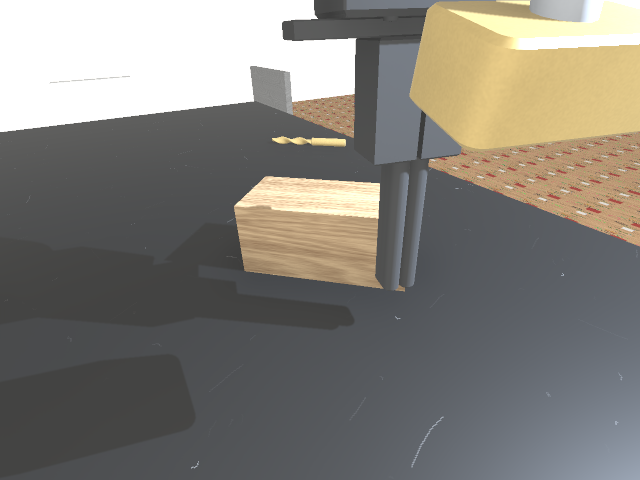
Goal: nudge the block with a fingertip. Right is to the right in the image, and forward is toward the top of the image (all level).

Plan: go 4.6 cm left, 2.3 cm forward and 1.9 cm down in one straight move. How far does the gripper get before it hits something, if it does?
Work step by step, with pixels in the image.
Path of the gripper's tip: [394, 281] to [311, 286]
Height above the table: 3.0 cm to 1.0 cm
Nothing is in the way.
Answer: All the way
